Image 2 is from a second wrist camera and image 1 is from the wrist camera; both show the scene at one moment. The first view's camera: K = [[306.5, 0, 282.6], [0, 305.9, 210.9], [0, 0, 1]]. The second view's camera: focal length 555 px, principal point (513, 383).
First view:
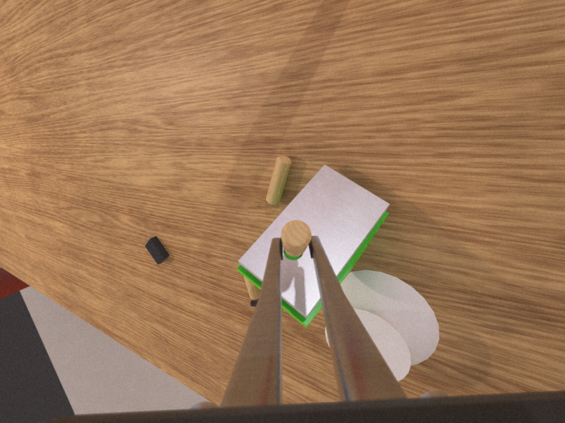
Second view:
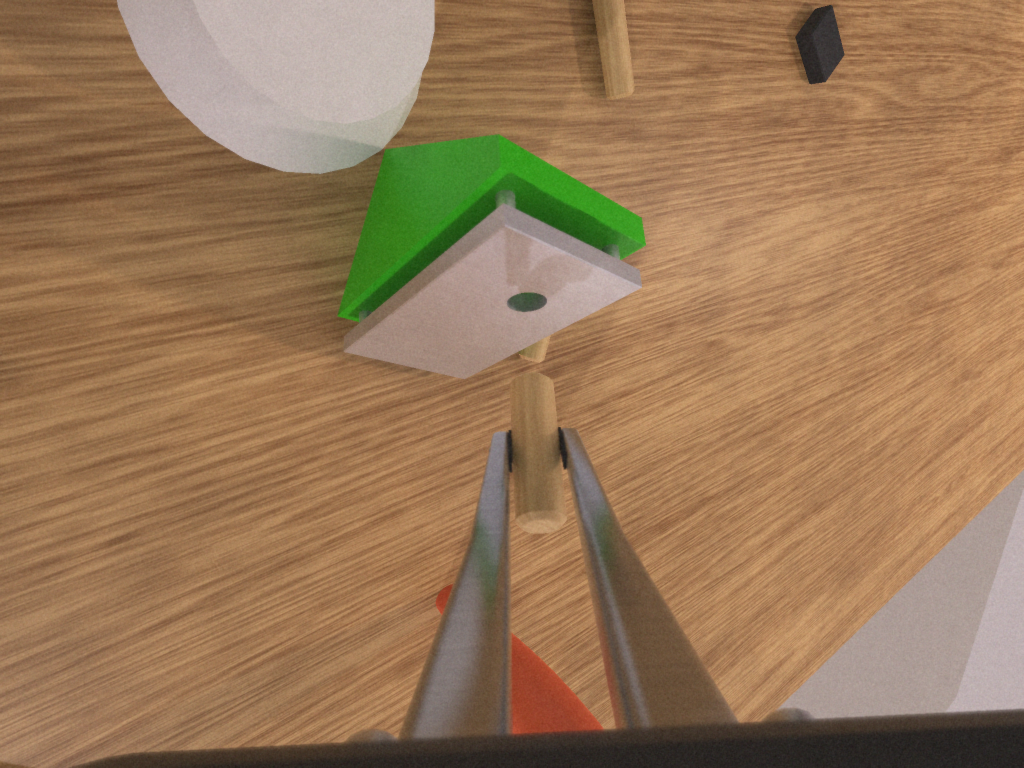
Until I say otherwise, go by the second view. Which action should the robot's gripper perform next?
Tilt the held cylinder's back end 15 deg away from the camera, pivoting on its tip. Move the held cylinder 7.2 mm away from the camera. Then push it straight in.
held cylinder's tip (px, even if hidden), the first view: (294, 245)
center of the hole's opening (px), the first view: (293, 250)
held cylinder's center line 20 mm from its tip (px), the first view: (295, 240)
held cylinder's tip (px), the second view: (531, 381)
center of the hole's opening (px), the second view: (526, 302)
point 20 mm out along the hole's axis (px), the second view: (531, 363)
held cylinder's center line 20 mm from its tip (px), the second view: (535, 446)
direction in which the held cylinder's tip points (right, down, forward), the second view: [-0.04, -0.82, 0.57]
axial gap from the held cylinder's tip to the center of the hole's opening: 28.2 mm
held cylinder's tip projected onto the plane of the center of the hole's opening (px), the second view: (524, 290)
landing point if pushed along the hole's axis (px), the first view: (295, 261)
